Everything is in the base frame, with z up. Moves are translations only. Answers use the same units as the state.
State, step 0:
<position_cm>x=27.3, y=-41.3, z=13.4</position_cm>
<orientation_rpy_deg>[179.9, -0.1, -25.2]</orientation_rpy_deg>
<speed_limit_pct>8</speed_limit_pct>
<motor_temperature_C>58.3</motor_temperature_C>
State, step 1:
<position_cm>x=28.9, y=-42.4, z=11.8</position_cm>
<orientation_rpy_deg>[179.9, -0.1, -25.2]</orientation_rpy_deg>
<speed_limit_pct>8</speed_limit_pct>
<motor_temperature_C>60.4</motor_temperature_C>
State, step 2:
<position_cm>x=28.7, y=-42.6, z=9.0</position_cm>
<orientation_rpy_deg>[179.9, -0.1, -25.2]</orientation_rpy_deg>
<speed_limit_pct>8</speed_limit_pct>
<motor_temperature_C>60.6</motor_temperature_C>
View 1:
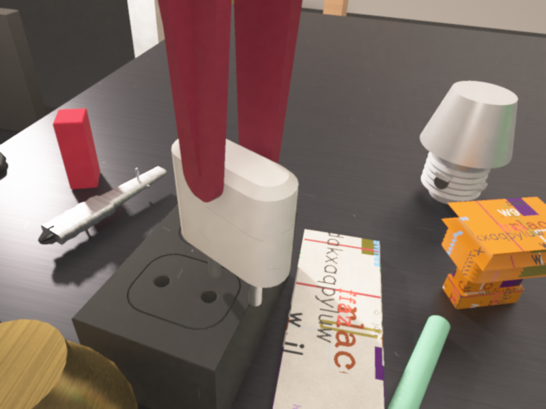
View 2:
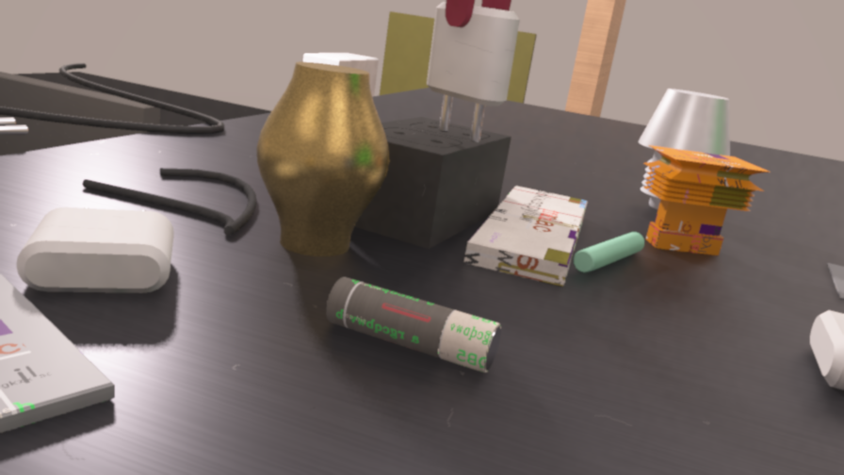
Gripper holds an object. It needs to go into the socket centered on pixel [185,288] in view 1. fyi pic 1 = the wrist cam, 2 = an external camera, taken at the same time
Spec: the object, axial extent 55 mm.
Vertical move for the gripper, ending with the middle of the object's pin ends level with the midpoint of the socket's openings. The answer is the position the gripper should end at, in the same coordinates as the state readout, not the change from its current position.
x=28.7, y=-42.6, z=8.6

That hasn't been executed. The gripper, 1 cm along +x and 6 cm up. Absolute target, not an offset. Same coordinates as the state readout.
x=29.7, y=-42.6, z=15.0
